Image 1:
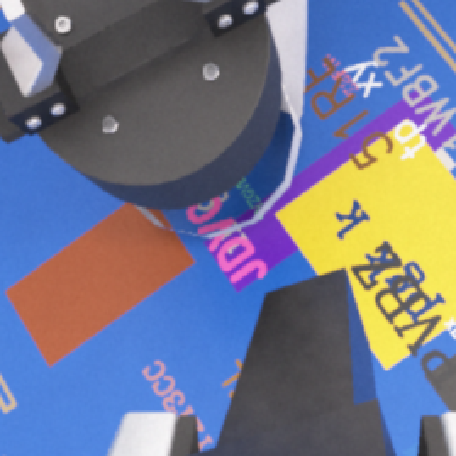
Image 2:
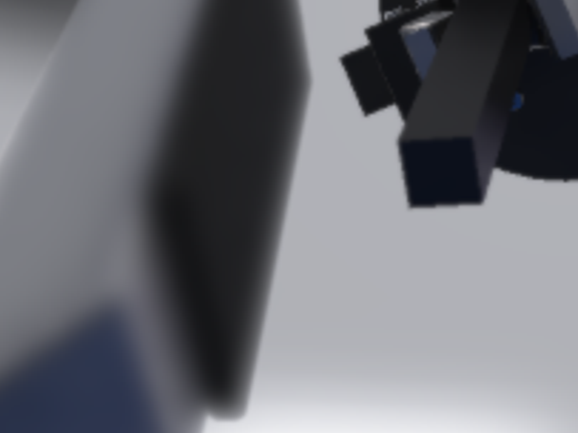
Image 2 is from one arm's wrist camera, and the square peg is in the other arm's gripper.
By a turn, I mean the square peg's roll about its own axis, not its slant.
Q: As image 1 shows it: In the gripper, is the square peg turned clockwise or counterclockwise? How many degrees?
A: 18° counterclockwise
